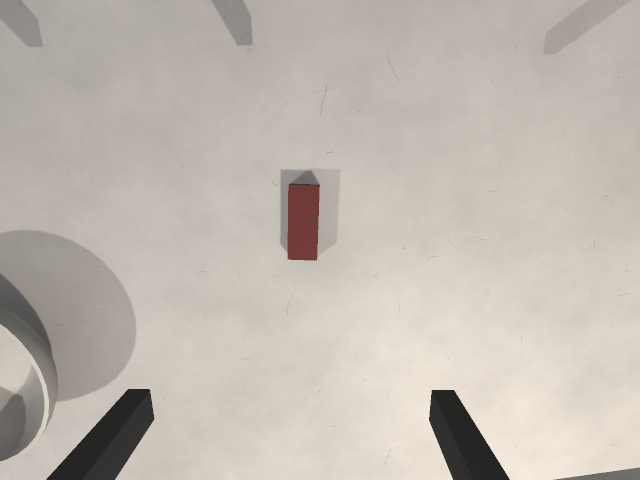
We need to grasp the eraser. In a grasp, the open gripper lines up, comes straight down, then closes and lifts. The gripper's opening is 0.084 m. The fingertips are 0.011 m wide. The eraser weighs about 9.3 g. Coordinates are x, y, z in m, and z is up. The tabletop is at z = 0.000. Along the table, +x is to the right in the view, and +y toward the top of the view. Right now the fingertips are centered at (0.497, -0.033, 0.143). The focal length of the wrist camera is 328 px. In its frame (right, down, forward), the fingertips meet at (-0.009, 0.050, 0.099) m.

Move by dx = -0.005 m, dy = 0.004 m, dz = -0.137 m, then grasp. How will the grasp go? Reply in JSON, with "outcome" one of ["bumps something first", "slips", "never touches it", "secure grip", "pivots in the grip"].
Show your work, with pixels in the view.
Open fingertips: (242, 258) and (362, 258)
Their height above the table: 0.006 m
Way in: clear.
The fingers overlap it by 0.005 m from their tips.
Width at the pads: 0.020 m
Once gripped, the pads press on it head-on.
Weight: about 9.3 g
Center of mass: (303, 222), 0.024 m horizontally from the middle of where it's gripped
The pads can hold that.
Answer: {"outcome": "secure grip"}
